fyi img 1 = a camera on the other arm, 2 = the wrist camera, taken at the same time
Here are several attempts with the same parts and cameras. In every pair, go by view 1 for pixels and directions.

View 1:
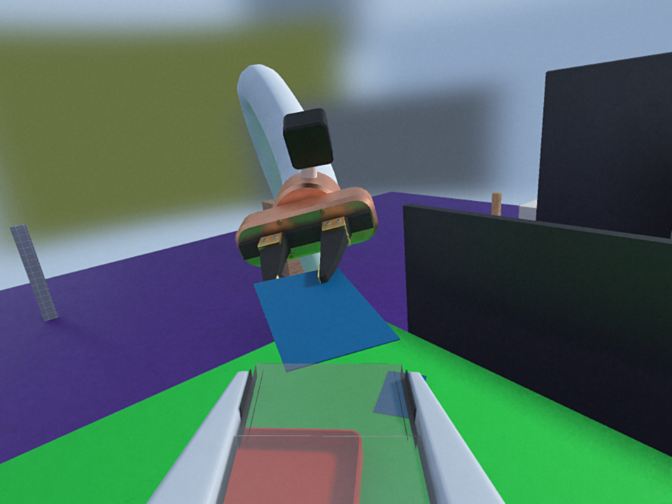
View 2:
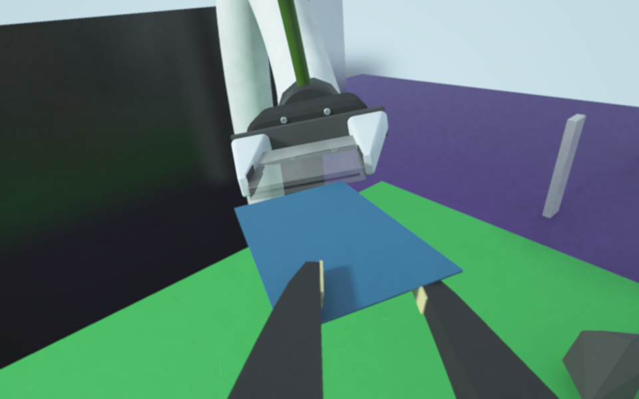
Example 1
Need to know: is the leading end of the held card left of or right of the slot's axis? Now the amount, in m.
Right, 0.007 m

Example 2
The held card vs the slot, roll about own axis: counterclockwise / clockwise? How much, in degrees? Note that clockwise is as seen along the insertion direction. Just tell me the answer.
Clockwise, 4°

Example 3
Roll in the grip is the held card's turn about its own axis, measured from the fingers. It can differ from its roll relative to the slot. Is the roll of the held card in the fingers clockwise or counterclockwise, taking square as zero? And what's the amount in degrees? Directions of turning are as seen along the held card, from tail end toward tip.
Counterclockwise, 12°

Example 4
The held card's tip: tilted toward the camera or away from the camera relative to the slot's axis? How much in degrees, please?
Toward, 3°

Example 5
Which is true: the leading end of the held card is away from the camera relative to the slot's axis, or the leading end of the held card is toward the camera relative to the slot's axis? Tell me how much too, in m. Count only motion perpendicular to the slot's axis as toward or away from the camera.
0.000 m

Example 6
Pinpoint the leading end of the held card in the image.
(345, 354)

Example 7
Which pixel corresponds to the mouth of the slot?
(328, 369)

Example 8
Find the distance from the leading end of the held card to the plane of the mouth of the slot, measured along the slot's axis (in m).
0.010 m

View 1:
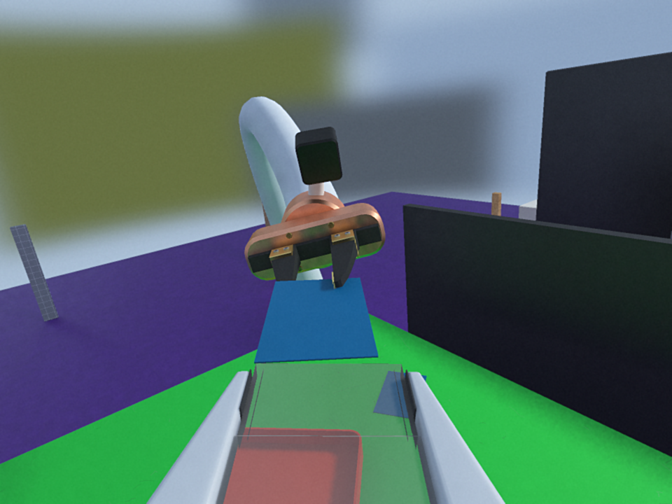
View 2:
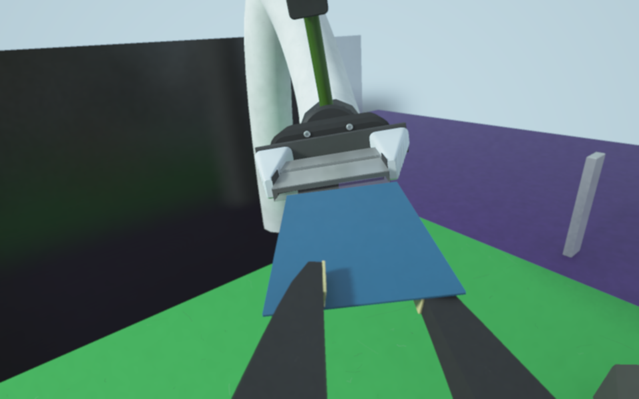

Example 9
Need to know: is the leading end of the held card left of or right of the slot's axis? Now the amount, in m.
Left, 0.005 m

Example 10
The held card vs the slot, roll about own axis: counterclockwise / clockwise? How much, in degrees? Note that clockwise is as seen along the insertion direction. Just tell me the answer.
Clockwise, 2°

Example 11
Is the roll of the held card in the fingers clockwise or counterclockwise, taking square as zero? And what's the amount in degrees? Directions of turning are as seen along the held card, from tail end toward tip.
Counterclockwise, 12°

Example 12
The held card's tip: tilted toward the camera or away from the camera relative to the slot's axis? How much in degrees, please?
Toward, 6°

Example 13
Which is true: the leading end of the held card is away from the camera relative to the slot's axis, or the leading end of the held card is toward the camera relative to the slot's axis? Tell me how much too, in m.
Away, 0.001 m

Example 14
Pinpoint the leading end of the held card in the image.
(316, 360)

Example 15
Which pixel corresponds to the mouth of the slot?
(328, 369)

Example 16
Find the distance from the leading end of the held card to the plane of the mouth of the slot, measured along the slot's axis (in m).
0.006 m

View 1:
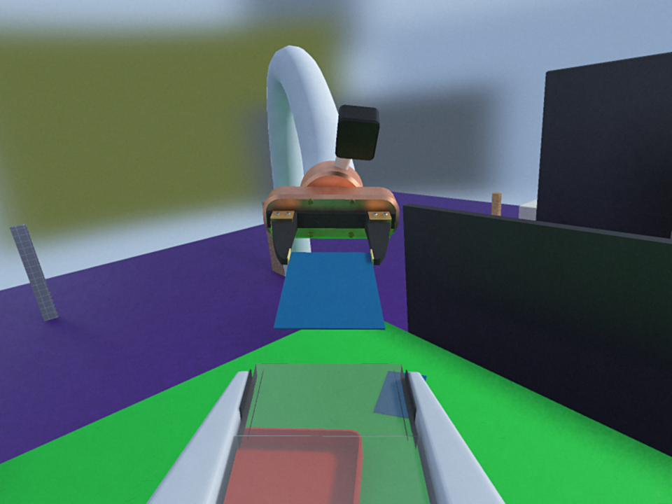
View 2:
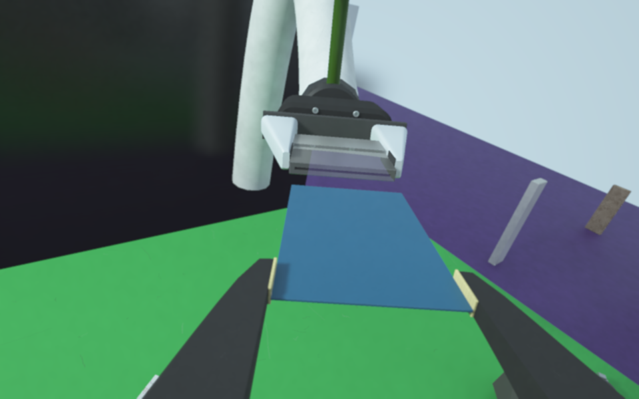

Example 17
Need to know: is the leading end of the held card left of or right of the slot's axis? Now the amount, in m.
0.000 m

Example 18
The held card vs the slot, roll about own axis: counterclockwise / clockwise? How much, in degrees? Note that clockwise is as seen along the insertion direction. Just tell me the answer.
0°

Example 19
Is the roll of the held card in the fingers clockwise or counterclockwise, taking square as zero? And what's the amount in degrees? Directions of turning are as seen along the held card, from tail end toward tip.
0°

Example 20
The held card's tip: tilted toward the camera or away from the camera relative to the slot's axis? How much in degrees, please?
0°

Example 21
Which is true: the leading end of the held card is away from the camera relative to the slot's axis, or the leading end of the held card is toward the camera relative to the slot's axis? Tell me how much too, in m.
0.000 m

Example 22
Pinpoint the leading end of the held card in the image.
(329, 329)

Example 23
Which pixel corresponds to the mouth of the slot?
(328, 369)

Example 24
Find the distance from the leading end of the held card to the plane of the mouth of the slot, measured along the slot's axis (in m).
0.028 m

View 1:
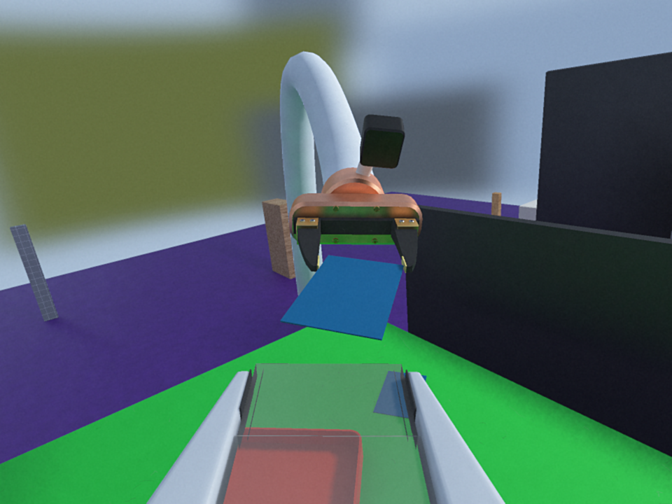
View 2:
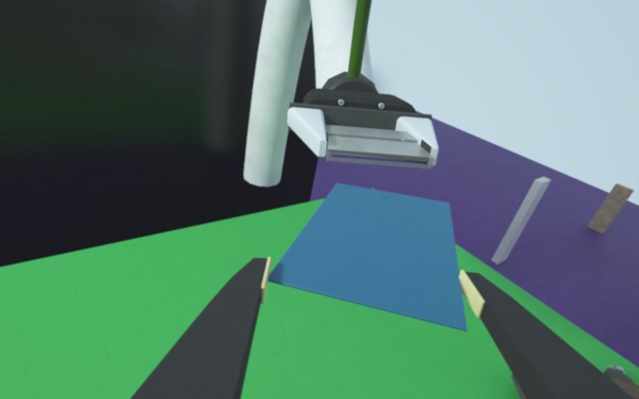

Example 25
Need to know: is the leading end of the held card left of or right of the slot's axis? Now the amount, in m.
0.000 m

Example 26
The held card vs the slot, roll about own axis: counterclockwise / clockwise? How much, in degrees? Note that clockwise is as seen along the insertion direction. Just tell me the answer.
0°

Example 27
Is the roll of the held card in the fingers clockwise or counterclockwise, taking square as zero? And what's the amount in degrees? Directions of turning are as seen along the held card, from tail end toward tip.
0°

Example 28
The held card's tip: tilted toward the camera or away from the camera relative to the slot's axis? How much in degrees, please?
Toward, 1°

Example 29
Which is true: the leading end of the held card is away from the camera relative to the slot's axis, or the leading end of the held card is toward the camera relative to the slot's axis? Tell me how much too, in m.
Away, 0.007 m

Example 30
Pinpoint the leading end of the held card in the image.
(329, 330)

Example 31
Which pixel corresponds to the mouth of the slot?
(328, 369)

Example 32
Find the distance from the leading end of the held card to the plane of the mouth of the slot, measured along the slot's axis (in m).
0.036 m

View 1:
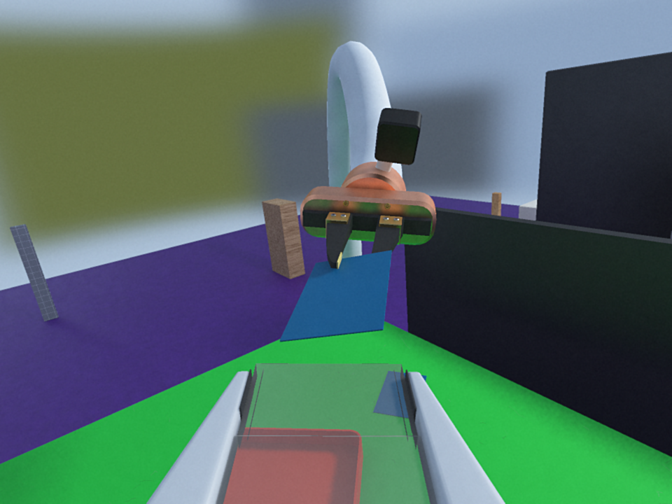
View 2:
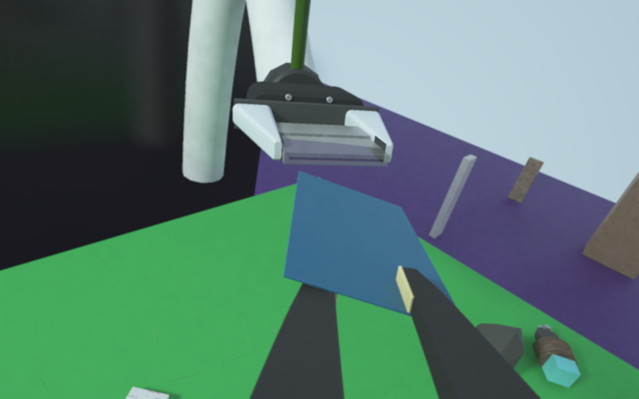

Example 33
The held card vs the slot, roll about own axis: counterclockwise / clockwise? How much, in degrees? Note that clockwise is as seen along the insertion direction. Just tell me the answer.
Clockwise, 16°

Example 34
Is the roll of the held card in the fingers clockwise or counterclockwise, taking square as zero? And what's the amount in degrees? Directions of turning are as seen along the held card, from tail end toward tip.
Clockwise, 16°

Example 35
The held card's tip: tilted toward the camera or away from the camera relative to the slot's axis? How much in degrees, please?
Away, 2°

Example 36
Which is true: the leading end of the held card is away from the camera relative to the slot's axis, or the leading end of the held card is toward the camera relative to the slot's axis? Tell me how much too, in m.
Away, 0.006 m

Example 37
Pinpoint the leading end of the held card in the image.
(329, 336)

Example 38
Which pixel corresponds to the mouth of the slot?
(328, 369)

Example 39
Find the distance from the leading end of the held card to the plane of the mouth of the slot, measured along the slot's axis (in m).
0.030 m
